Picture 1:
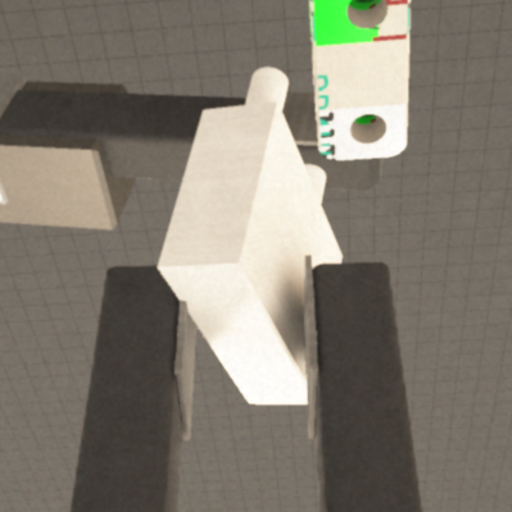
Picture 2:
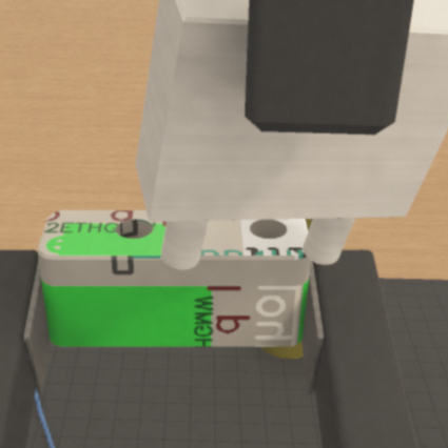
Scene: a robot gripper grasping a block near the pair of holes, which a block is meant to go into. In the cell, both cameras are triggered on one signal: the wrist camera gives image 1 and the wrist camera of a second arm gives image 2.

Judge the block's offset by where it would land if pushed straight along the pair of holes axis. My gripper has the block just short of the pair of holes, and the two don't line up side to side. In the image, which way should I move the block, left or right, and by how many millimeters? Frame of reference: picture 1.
Right, 13.9 mm

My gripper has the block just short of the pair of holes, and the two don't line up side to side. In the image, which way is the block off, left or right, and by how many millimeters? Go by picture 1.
Left, 13.9 mm

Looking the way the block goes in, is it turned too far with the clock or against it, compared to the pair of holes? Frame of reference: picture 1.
Against it

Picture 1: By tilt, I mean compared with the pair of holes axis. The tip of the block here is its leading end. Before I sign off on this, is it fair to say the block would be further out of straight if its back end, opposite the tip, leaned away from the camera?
Yes

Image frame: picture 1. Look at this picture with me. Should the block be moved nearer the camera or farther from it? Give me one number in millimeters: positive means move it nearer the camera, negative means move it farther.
+7.3 mm

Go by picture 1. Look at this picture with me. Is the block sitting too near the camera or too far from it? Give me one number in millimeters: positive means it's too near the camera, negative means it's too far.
-7.3 mm

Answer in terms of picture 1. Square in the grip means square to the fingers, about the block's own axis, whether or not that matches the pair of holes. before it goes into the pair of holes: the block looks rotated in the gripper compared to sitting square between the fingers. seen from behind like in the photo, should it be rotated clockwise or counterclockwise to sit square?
clockwise

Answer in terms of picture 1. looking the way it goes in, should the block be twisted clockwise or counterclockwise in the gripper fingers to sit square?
clockwise

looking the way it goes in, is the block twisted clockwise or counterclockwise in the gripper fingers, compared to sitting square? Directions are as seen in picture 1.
counterclockwise

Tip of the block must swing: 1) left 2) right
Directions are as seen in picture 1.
1

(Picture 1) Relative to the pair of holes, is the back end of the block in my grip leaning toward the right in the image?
No
